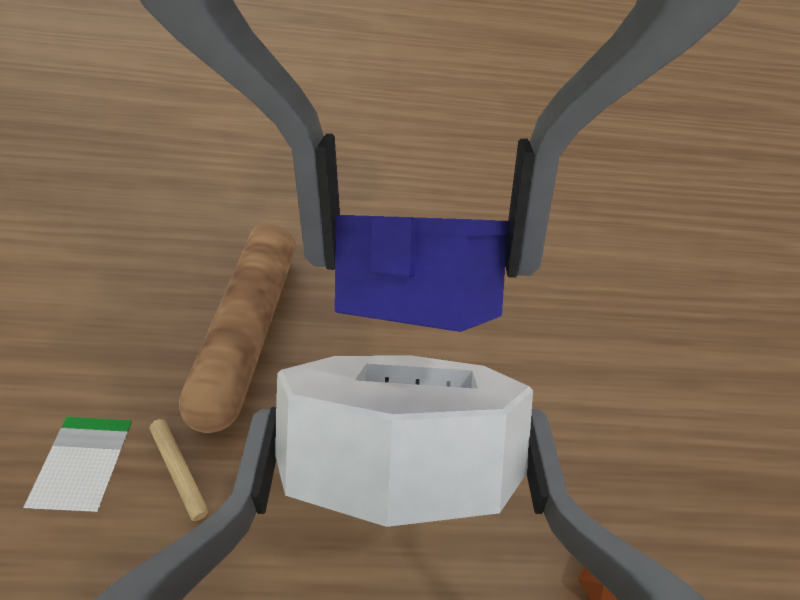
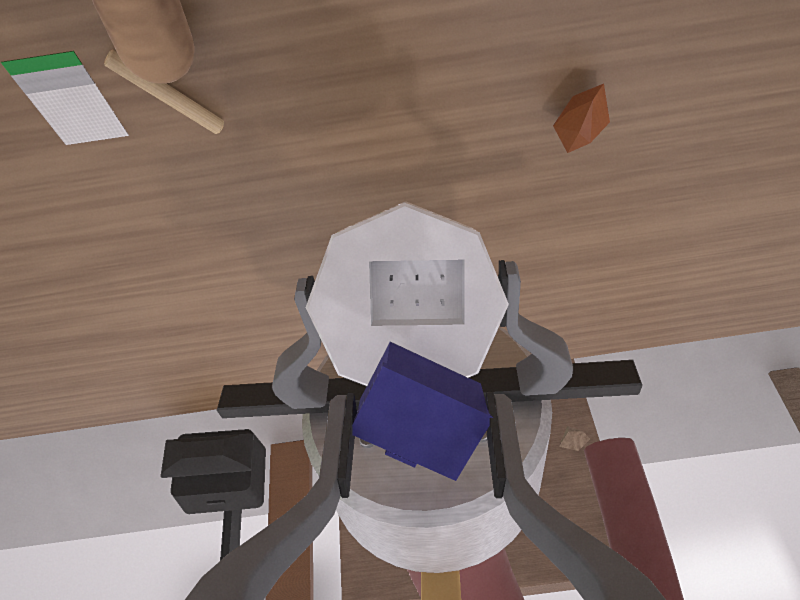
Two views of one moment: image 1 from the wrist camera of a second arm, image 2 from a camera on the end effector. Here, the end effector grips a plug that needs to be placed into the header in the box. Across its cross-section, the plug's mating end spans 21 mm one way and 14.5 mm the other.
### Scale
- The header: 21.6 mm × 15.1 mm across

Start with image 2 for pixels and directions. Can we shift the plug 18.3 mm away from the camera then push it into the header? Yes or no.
No. That move goes the wrong way. Swing the plug's rear end 4 degrees toward the camera, pivoting on its leading end. Roll it 27 degrees counterclockwise, as seen from its rear end. Move the plug 18.3 mm toward the camera. Then push it straight in.
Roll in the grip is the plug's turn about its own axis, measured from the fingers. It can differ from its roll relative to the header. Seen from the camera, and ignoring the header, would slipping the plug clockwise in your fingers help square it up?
No
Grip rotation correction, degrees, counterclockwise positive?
+27°
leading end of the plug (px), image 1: (419, 315)
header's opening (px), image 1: (417, 375)
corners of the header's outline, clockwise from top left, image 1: (366, 363), (472, 370), (478, 388), (354, 380)
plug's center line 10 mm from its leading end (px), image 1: (421, 249)
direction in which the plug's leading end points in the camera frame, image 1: [-0.04, 0.99, 0.15]
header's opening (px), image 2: (417, 293)
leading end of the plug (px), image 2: (420, 390)
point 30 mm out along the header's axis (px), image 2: (418, 326)
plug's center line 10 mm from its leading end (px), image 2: (420, 413)
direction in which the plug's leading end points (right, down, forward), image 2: [0.03, -0.27, 0.96]
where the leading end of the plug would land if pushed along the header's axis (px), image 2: (419, 369)
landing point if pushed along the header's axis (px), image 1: (414, 401)
